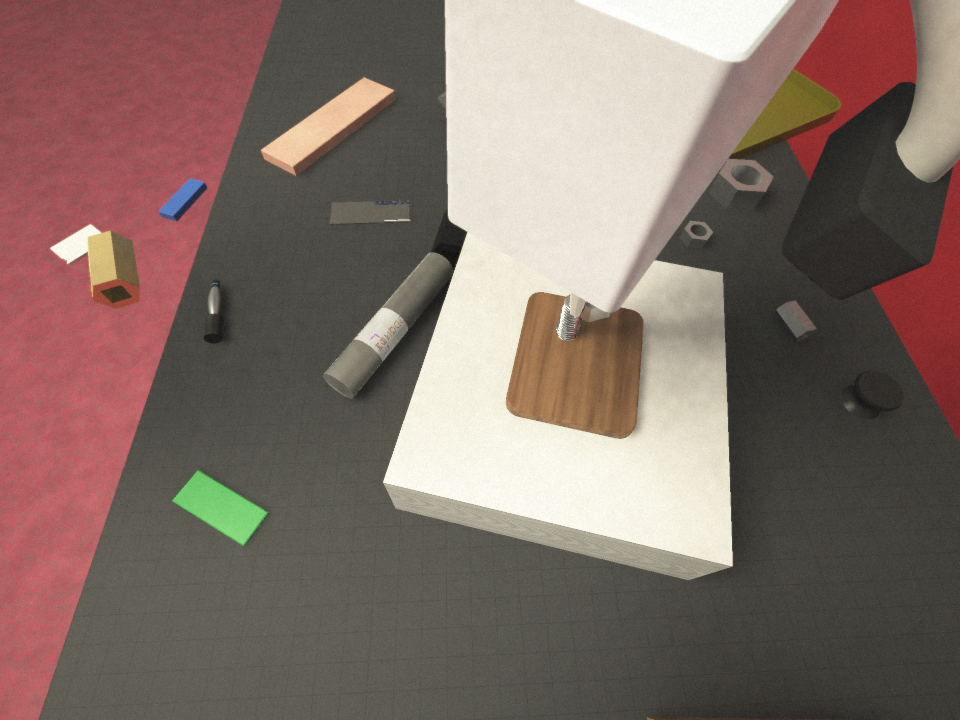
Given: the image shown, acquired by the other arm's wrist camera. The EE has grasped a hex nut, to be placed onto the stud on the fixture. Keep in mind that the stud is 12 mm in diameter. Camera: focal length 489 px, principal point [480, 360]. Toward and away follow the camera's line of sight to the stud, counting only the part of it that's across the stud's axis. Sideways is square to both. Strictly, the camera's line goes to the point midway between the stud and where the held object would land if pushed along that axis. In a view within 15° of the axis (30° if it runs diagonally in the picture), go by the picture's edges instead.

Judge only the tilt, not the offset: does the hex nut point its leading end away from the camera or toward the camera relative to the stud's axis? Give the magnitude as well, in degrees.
toward, 3°
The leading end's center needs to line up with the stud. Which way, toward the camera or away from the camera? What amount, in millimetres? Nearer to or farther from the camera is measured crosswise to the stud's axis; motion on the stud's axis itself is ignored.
away, 1.3 mm
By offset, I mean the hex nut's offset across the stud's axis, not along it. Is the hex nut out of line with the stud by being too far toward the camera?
Yes
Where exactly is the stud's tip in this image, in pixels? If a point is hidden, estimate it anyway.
[576, 302]
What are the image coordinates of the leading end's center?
[590, 305]
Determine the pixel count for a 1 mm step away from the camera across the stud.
1.6
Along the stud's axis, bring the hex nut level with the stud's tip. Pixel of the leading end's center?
[589, 308]
